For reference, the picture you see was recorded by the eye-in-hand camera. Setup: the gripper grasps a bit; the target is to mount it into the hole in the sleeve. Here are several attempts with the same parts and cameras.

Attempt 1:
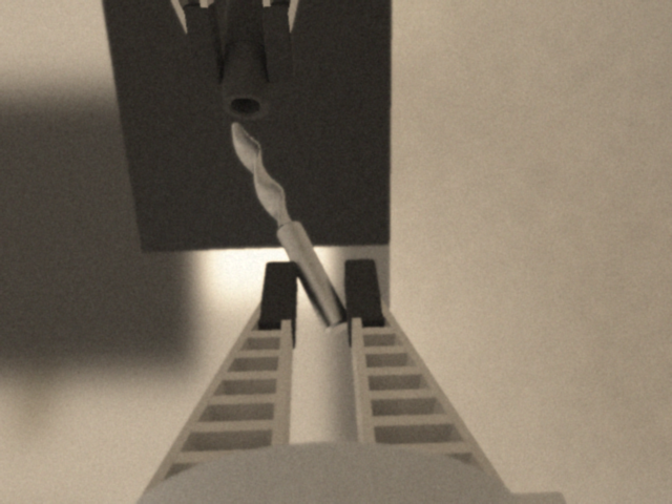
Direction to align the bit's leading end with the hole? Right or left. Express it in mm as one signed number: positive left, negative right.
-2

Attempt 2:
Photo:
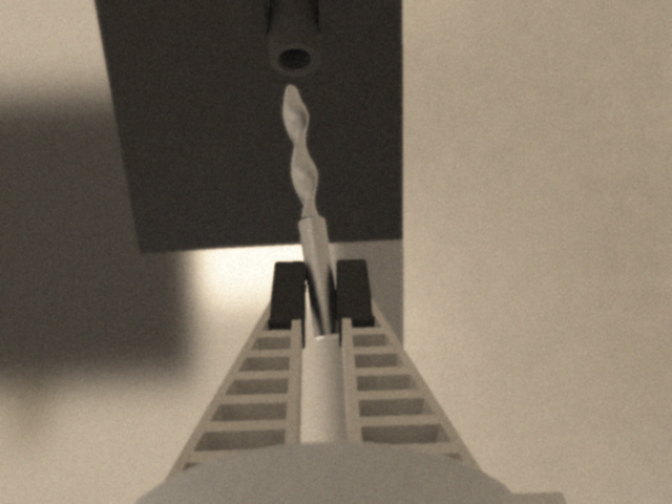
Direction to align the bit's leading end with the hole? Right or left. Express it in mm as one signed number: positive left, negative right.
-1

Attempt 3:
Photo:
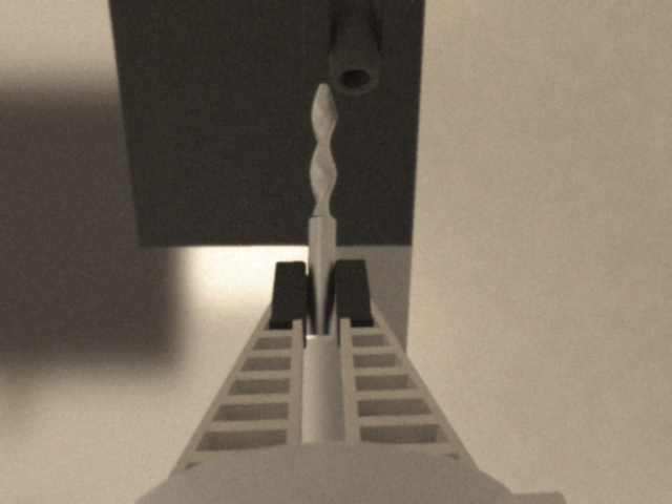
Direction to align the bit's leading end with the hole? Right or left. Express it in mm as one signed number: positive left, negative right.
-10

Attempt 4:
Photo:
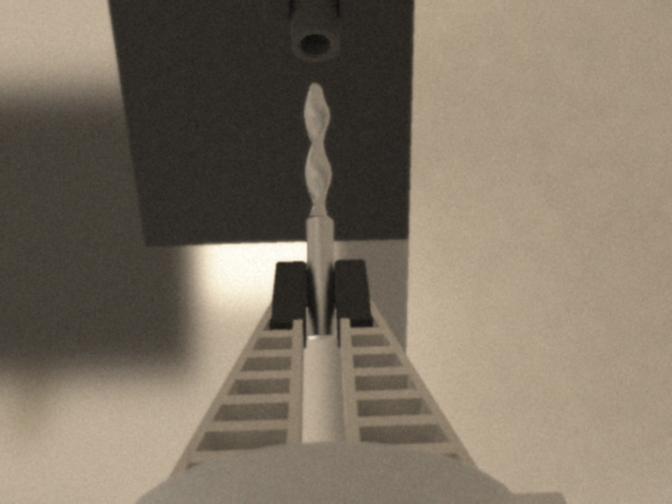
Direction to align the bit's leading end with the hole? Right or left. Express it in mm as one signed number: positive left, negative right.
0

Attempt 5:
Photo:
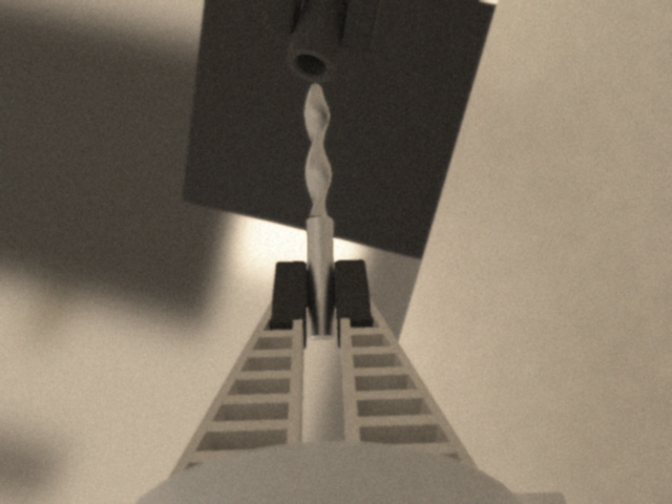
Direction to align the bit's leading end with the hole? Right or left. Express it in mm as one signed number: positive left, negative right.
4

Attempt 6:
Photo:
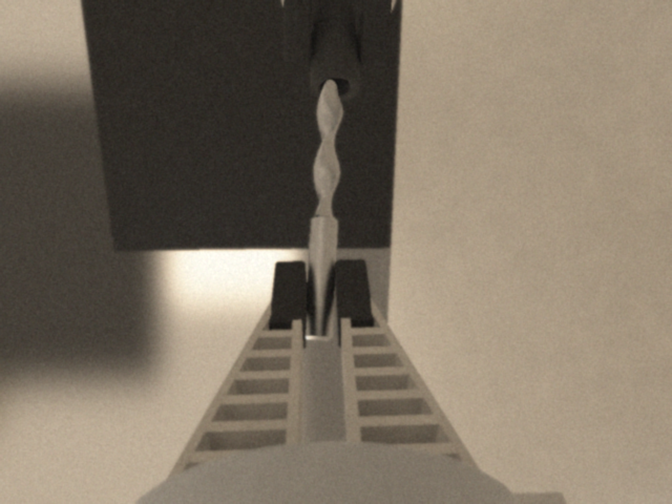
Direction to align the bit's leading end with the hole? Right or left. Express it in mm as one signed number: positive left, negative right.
-1

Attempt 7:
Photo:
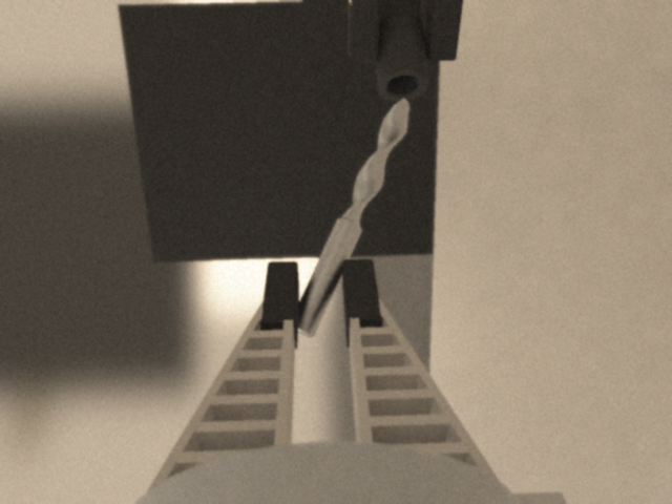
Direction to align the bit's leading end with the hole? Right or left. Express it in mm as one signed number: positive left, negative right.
0

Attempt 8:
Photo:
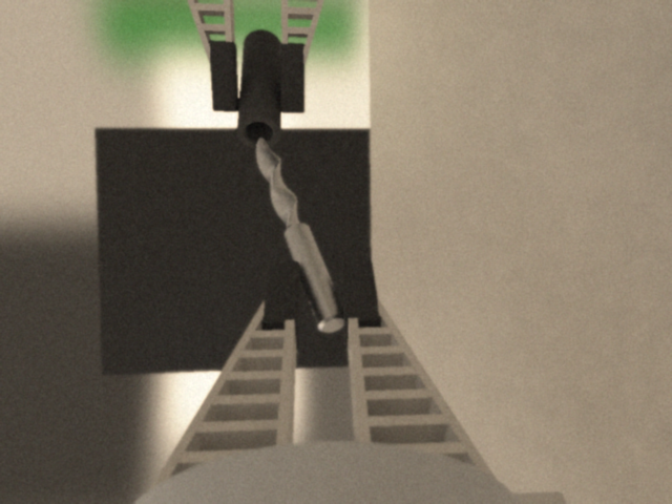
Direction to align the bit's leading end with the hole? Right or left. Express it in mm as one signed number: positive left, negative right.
2
